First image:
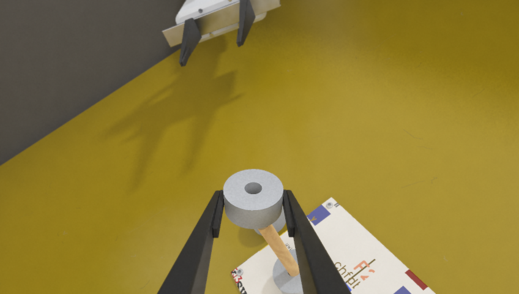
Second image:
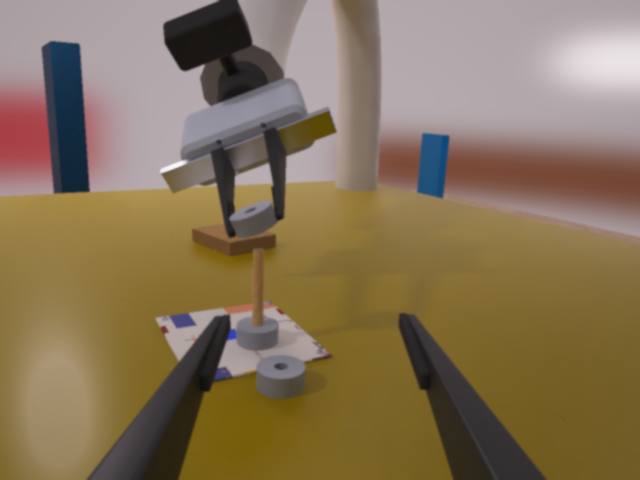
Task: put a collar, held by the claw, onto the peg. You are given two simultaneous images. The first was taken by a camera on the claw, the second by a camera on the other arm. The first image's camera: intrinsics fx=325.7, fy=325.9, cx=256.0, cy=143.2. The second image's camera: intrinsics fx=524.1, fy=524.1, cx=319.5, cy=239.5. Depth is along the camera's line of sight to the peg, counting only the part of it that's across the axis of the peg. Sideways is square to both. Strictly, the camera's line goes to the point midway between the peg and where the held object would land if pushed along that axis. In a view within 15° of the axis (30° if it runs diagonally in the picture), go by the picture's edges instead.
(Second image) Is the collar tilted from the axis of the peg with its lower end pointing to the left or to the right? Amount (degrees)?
Right, 23 degrees
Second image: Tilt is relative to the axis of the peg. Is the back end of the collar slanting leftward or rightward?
It slants leftward.
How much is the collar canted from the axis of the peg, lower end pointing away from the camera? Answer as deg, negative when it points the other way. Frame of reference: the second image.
4
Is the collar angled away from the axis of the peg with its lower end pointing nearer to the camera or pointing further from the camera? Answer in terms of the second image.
Further
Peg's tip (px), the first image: [262, 223]
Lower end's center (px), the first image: [253, 206]
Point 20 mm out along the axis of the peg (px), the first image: [246, 198]
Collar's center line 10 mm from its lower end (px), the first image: [253, 190]
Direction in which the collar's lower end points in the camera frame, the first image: [0.00, 0.82, 0.57]
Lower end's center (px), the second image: [257, 227]
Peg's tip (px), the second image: [258, 249]
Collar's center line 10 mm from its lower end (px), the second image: [251, 212]
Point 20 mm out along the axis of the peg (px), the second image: [259, 217]
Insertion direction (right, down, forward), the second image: [-0.04, 0.97, 0.25]
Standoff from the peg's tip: 13.5 mm
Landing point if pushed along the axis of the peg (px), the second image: [257, 249]
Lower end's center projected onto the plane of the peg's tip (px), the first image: [264, 223]
